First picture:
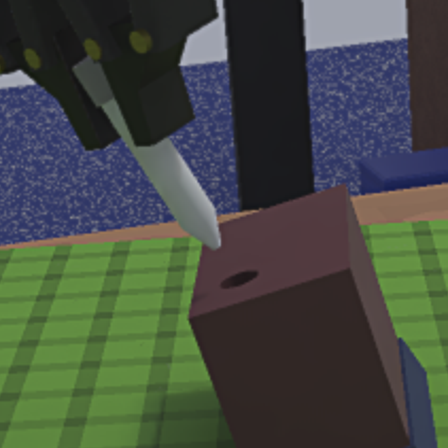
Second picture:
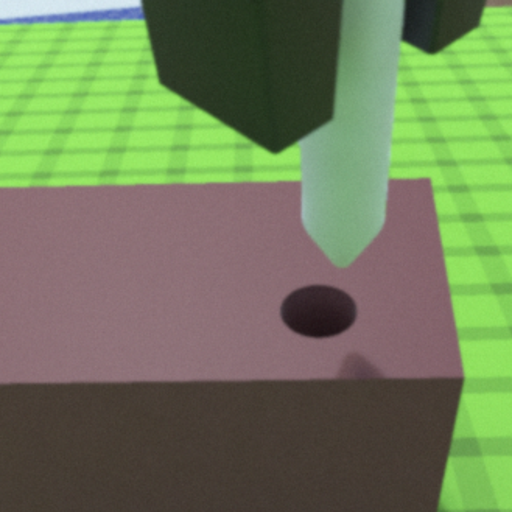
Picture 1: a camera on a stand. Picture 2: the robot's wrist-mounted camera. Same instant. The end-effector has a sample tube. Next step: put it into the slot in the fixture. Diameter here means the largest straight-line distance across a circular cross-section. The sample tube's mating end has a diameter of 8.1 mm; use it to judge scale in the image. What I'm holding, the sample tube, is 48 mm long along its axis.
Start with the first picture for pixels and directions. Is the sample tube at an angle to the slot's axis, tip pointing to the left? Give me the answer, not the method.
no
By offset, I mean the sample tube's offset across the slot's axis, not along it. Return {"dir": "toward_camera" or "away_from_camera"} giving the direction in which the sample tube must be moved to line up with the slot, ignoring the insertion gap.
{"dir": "away_from_camera"}
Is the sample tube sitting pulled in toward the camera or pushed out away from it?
Pulled in toward the camera, 2 mm.
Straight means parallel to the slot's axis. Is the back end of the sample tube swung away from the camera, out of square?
Yes
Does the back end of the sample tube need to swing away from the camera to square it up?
No
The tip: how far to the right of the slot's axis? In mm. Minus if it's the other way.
-2
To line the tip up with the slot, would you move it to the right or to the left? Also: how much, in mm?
2 mm right
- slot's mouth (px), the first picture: [239, 279]
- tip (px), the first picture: [217, 247]
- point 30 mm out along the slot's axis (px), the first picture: [192, 150]
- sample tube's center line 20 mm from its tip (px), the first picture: [165, 168]
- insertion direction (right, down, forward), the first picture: [0.33, 0.89, 0.33]
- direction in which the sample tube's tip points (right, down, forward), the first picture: [0.54, 0.81, 0.25]
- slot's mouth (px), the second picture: [318, 310]
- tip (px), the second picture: [342, 259]
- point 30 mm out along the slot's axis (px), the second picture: [326, 65]
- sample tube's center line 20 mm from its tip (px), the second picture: [346, 121]
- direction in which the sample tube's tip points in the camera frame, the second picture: [0.08, 0.43, 0.90]
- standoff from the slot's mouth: 9 mm
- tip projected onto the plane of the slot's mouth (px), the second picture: [338, 321]
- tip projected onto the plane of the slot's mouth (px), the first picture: [231, 285]
